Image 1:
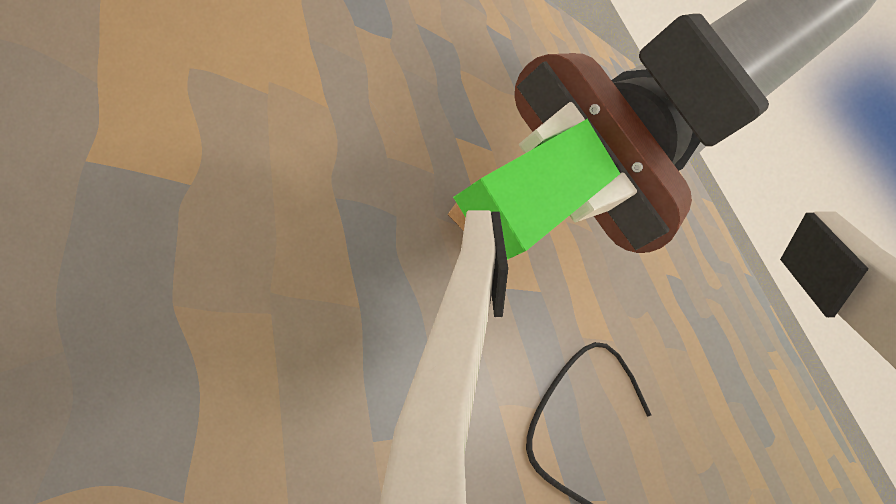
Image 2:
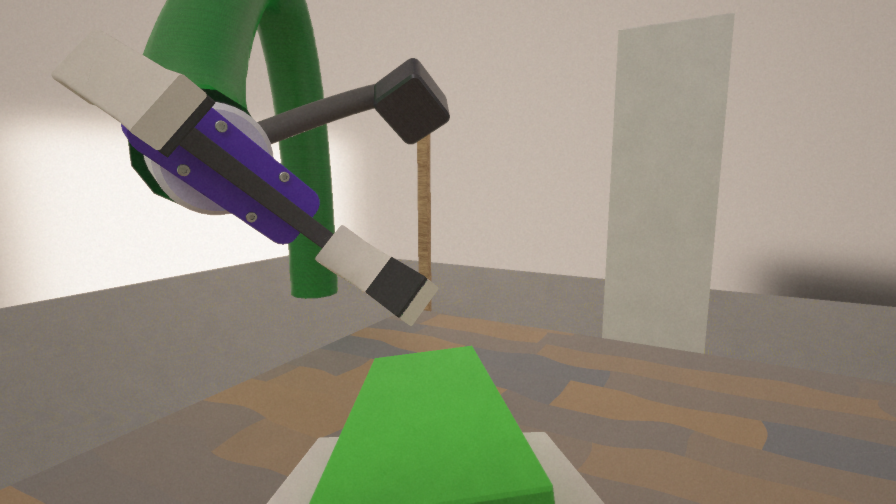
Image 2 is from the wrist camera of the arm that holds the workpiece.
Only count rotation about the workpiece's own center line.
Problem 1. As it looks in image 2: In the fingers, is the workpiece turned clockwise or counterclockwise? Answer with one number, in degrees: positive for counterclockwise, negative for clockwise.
+6
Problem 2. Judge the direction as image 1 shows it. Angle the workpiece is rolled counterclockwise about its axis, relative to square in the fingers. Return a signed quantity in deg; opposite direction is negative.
-6
